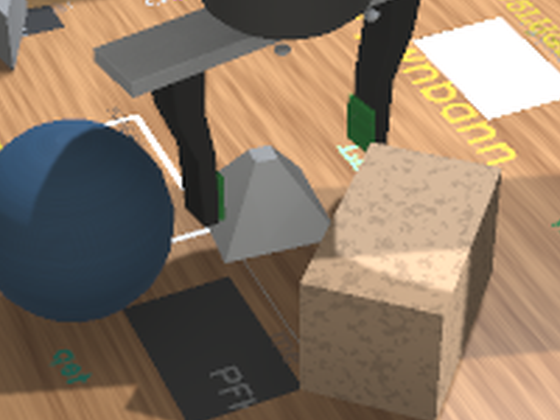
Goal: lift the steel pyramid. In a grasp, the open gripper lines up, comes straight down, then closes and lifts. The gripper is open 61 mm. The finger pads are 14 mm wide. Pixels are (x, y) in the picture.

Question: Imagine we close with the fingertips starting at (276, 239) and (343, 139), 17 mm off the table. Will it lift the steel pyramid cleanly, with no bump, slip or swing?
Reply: No
